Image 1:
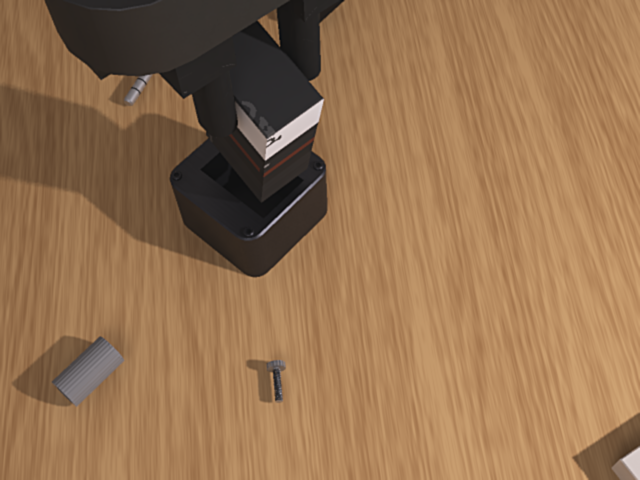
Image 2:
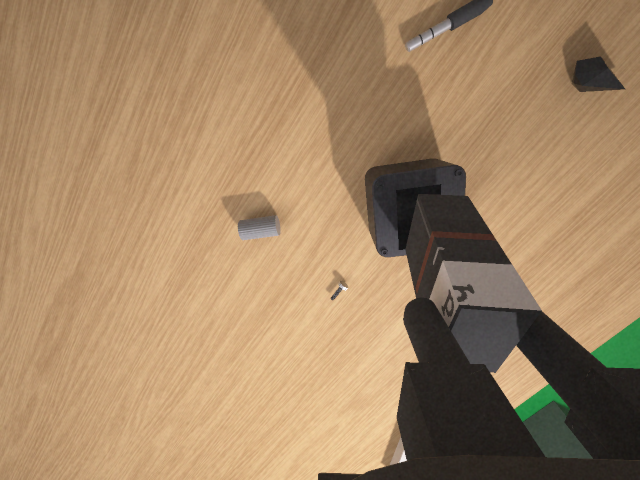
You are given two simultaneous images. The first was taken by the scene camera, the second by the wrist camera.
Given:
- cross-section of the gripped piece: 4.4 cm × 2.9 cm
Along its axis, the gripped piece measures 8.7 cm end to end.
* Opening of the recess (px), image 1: (251, 174)
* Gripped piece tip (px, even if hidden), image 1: (256, 152)
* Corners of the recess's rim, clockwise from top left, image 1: (200, 169), (240, 133), (304, 180), (263, 218)
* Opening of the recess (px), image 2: (419, 218)
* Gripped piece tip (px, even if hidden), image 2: (433, 224)
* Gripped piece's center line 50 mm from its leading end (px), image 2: (455, 279)
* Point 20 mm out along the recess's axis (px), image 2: (428, 228)
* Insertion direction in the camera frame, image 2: [0.02, -0.38, 0.93]
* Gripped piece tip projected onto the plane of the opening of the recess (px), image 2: (426, 217)
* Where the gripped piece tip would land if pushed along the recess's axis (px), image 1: (259, 168)

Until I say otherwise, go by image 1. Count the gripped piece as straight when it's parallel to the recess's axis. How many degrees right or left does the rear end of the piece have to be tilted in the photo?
4° left.

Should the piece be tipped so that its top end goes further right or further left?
left

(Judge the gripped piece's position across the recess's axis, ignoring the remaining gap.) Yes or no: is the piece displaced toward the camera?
No

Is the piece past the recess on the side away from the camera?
Yes

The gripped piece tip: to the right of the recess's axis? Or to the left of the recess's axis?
Right

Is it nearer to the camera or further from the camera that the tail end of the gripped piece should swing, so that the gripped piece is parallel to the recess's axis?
Further

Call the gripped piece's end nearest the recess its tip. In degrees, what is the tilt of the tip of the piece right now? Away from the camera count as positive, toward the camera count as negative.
+16°

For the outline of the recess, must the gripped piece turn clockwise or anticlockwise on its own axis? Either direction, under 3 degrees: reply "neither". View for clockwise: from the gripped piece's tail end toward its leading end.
Anticlockwise
